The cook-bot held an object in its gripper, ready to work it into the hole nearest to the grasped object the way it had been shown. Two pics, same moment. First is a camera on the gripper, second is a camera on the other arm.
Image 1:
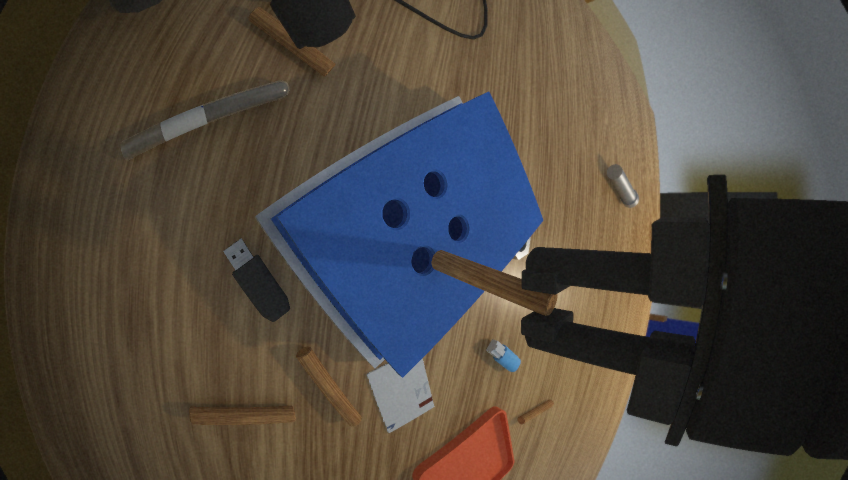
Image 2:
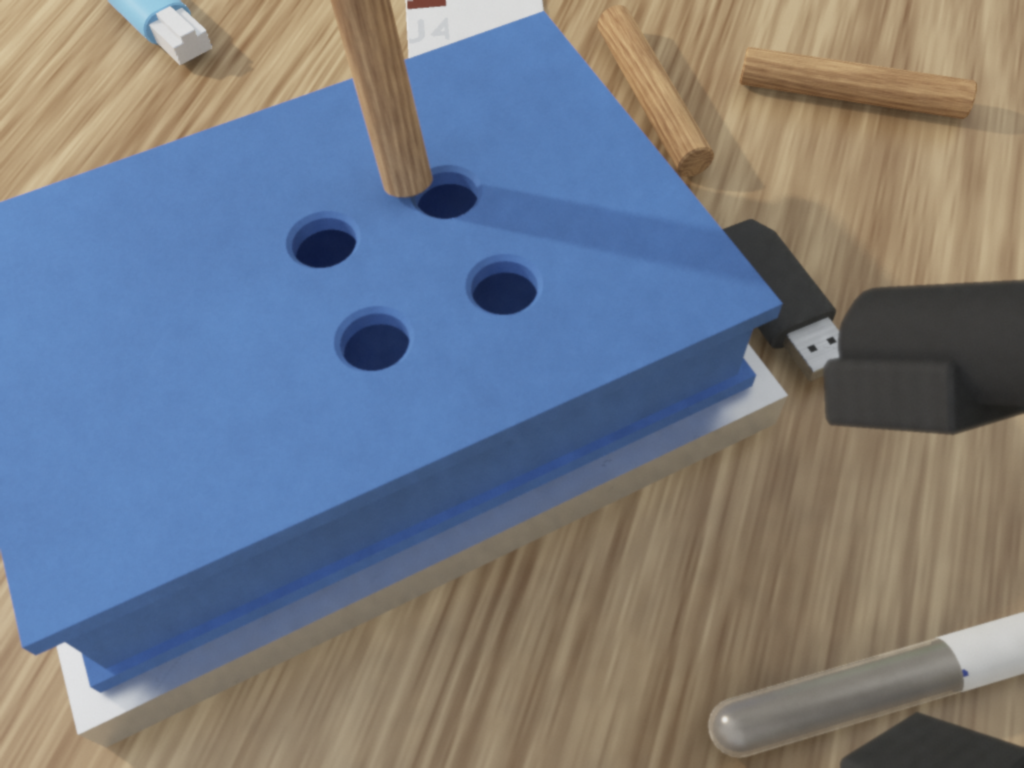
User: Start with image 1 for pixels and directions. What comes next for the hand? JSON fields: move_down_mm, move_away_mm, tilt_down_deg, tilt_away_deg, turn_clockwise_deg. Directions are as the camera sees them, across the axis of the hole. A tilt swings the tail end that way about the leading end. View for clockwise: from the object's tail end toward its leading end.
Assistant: {"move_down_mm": 1.6, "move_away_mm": -7.8, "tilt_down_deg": -10, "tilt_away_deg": -10, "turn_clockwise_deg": 0}
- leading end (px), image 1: [438, 259]
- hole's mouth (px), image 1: [424, 260]
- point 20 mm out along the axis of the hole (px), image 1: [449, 264]
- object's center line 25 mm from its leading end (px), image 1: [476, 274]
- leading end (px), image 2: [408, 184]
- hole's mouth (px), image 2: [446, 191]
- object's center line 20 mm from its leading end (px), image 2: [386, 100]
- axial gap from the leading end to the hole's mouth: 1 mm
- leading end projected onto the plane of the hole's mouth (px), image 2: [409, 188]
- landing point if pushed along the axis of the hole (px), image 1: [436, 259]
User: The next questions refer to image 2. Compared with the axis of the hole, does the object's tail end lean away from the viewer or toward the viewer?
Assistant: away
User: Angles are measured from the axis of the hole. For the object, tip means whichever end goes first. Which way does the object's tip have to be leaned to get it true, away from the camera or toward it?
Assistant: Away
